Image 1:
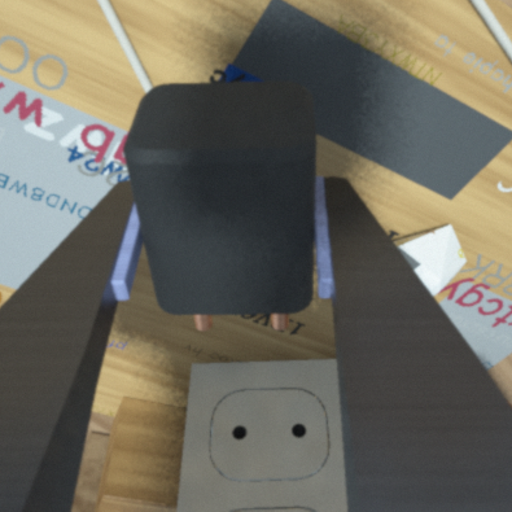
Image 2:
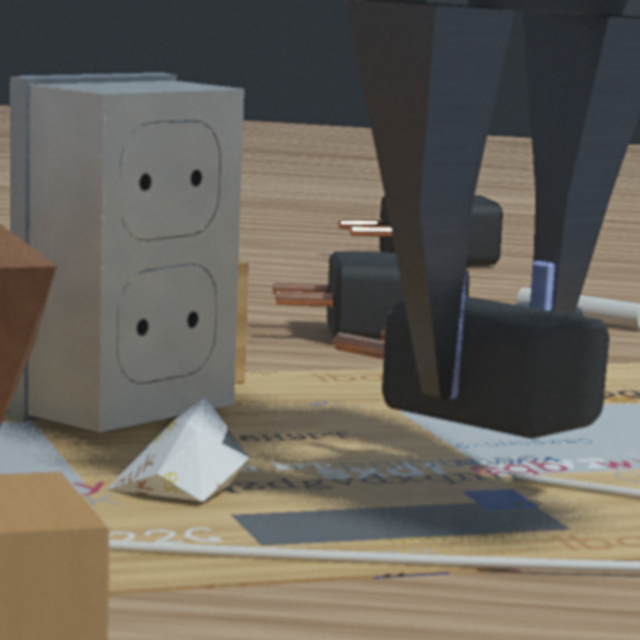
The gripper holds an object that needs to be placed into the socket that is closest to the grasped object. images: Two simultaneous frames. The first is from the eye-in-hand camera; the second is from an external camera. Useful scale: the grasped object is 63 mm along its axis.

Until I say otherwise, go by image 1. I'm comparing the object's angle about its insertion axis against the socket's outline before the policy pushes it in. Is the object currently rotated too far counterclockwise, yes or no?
No.

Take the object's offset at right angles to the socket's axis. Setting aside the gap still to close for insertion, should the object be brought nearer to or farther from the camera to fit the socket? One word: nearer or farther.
farther

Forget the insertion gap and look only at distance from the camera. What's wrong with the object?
Too close to the camera.

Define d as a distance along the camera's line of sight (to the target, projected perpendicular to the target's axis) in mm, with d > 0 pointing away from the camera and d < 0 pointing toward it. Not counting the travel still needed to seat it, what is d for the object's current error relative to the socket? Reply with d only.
-4.6

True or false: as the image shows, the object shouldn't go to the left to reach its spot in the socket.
True

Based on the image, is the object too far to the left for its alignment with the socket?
Yes

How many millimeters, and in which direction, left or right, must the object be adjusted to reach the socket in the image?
5.3 mm, right
